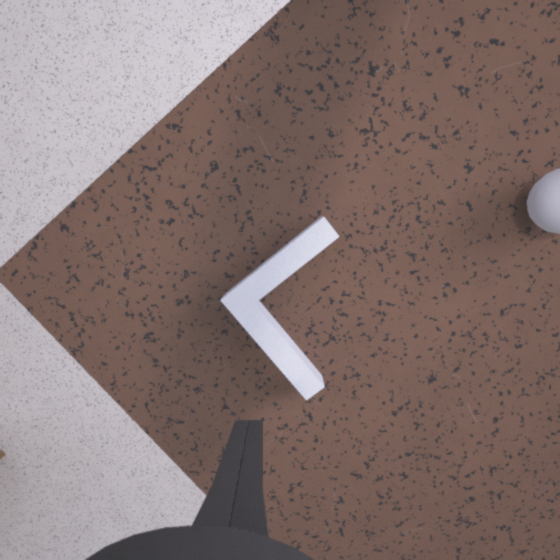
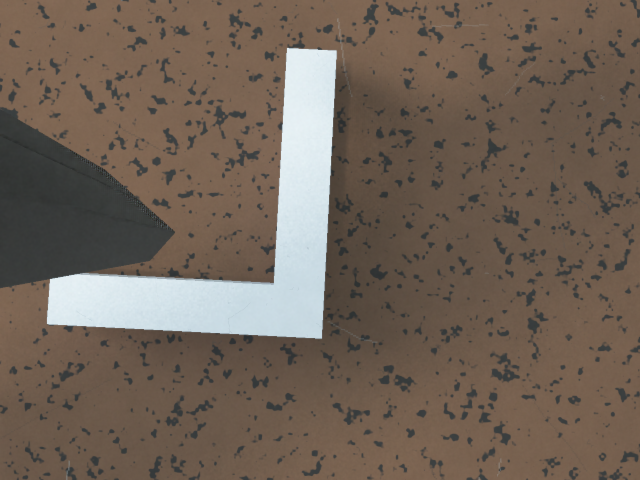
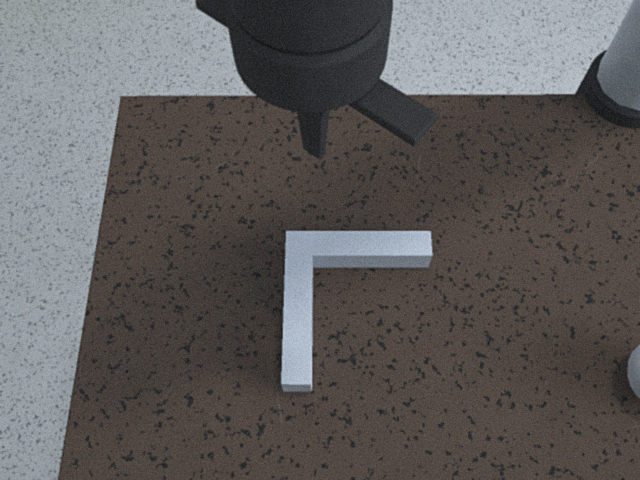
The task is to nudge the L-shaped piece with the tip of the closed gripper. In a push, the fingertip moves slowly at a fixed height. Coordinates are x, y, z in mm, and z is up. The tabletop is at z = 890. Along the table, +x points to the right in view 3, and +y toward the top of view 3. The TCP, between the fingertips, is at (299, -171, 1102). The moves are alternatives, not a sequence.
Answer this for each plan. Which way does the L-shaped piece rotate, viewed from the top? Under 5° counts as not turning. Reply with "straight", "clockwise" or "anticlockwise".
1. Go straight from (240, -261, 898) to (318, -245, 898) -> anticlockwise
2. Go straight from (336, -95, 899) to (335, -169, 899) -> clockwise
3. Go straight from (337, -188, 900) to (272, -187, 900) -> clockwise
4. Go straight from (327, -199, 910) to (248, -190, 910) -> clockwise
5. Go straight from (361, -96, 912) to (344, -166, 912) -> clockwise
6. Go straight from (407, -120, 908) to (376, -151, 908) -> clockwise
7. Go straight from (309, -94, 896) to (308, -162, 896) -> straight
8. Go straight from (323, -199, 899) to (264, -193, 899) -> clockwise
